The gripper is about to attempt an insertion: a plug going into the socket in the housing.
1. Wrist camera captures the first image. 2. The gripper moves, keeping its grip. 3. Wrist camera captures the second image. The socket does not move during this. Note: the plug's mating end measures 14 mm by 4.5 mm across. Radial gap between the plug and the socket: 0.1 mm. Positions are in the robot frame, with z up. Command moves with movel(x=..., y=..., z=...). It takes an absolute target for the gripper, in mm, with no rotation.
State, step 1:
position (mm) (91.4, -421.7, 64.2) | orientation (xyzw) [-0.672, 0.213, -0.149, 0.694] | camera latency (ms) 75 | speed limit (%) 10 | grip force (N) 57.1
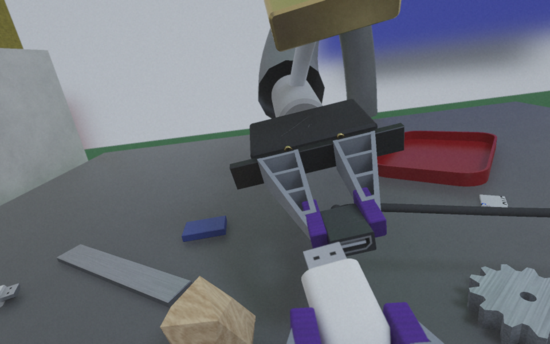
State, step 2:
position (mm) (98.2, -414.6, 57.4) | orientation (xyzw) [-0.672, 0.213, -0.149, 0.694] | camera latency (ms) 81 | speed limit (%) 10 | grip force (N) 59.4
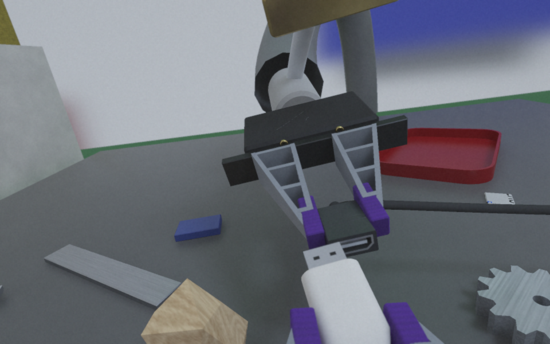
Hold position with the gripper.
movel(x=98.2, y=-414.6, z=57.4)
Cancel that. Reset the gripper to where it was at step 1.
movel(x=91.4, y=-421.7, z=64.2)
